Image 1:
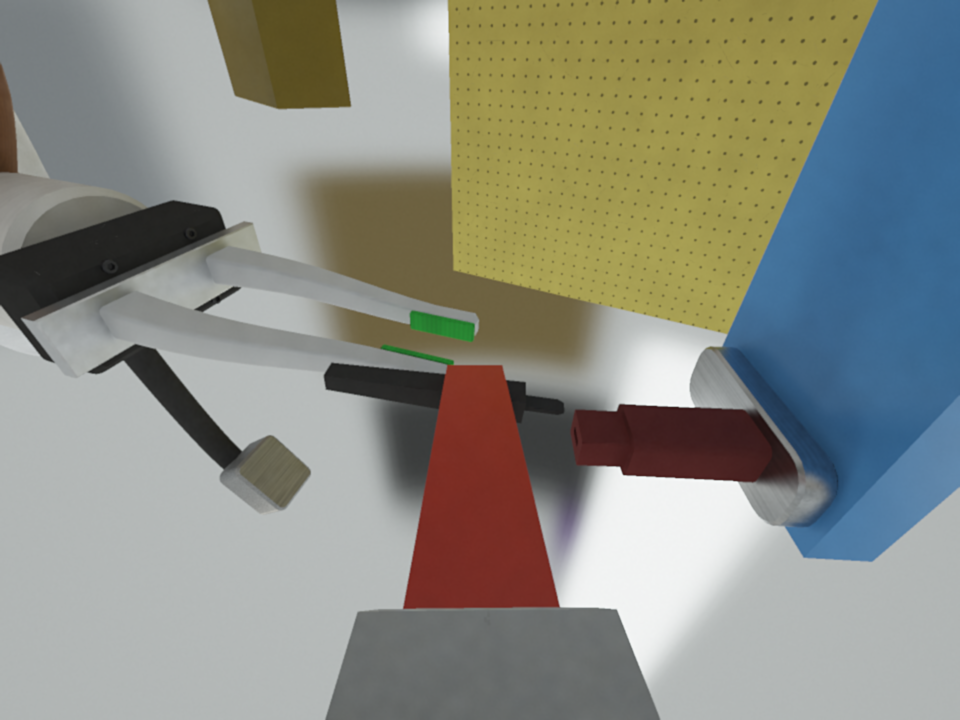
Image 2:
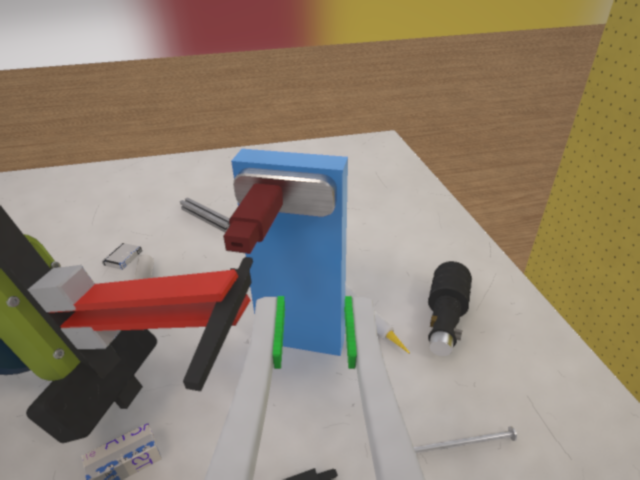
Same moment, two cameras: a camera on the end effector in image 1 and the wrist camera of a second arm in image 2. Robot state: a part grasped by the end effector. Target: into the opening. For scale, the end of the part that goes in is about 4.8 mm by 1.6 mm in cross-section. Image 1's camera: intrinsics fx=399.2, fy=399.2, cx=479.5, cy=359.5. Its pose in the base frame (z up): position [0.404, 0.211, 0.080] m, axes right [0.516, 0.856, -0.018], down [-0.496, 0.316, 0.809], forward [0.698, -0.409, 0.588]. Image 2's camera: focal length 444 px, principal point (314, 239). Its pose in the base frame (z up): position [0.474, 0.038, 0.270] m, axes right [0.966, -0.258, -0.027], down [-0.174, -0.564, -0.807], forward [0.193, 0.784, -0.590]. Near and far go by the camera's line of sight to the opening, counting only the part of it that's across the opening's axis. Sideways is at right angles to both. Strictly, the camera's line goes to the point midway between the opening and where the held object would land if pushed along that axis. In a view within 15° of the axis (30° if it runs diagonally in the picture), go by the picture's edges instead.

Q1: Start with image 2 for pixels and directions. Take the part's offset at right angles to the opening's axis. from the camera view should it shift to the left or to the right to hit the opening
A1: to the left
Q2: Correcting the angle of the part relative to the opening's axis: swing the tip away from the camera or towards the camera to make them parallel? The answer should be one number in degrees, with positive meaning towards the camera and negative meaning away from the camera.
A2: -3
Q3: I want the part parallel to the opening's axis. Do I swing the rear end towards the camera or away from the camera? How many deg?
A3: towards, 3°
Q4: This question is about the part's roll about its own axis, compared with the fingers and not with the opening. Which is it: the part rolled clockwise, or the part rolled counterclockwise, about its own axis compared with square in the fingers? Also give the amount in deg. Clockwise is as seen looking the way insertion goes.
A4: Hard to tell from this view: somewhere between 39° clockwise and 9° clockwise. A closer look or another angle would help.
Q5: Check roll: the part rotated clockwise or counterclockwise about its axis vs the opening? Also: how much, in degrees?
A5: Hard to tell from this view: probably between 27° clockwise and 3° counterclockwise. A closer look or another angle would help.
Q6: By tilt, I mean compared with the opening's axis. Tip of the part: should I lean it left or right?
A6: Right.
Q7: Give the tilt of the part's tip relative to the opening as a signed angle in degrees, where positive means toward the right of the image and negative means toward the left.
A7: -4°
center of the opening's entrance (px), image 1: (575, 436)
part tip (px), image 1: (563, 407)
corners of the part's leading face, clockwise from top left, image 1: (563, 402), (564, 410), (563, 413), (562, 405)
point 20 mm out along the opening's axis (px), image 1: (497, 432)
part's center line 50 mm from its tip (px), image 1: (373, 382)
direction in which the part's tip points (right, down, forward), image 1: [0.99, 0.13, -0.01]
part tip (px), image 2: (248, 257)
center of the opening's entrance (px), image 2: (236, 244)
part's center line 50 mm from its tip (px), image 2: (205, 355)
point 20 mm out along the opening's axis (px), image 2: (218, 274)
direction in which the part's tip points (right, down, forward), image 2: [0.19, -0.65, 0.73]
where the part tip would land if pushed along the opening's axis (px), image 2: (251, 253)
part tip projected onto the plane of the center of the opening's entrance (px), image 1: (574, 408)
